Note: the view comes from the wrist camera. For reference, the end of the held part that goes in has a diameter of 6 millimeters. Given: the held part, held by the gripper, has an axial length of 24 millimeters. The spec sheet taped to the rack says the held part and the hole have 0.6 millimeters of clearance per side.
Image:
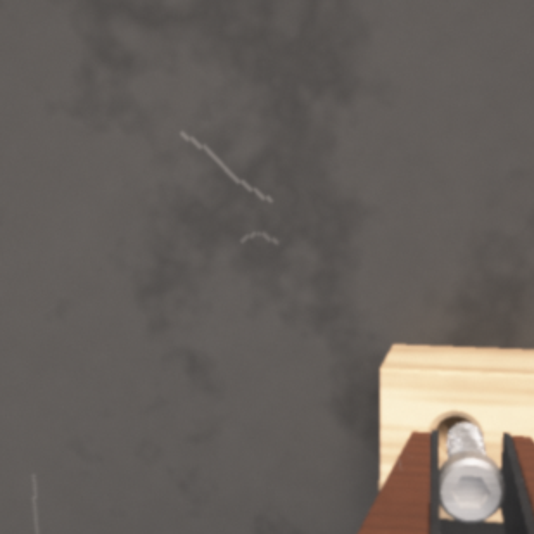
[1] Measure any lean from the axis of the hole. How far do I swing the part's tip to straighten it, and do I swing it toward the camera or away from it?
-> 3°, toward the camera
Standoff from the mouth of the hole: 7.9 mm
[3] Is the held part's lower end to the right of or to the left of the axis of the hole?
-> Right
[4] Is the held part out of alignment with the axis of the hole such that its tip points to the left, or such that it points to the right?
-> Left
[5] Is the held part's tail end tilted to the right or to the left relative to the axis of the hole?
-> Right
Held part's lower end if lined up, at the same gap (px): (452,454)
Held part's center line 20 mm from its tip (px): (469,483)
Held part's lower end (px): (465,439)
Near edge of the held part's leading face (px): (467,422)
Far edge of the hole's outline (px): (452,457)
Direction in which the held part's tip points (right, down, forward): [0.10, -0.24, 0.97]
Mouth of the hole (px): (455,437)
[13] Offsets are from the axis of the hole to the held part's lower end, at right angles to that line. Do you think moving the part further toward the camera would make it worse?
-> Yes
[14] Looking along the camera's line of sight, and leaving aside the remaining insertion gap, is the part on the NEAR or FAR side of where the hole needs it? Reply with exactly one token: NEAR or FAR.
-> NEAR
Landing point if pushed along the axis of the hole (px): (467,423)
